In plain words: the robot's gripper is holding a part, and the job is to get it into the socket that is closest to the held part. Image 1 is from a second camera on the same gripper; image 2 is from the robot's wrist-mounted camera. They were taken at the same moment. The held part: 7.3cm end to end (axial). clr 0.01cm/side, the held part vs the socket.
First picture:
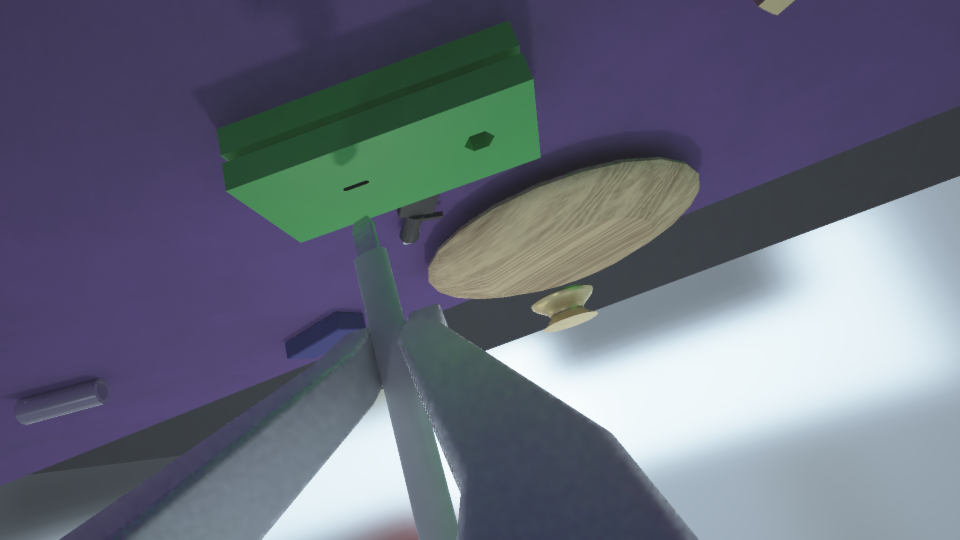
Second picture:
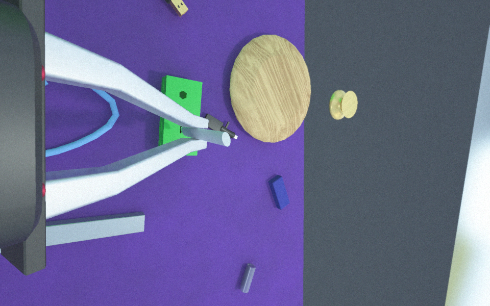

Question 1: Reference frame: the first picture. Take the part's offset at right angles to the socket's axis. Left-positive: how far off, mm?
1 mm

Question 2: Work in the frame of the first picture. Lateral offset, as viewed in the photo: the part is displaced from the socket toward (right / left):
Left

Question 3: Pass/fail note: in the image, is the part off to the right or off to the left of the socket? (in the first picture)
Off to the left

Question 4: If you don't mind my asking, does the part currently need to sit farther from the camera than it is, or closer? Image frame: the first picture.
farther

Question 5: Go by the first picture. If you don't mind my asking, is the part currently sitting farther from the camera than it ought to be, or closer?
closer

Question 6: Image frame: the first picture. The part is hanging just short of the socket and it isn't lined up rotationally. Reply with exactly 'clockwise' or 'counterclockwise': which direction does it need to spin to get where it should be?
clockwise

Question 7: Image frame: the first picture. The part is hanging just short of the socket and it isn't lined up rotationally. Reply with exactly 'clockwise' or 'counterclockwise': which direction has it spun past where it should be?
counterclockwise

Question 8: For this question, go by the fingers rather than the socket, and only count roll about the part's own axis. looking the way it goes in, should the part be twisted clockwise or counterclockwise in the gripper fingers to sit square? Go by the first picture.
clockwise
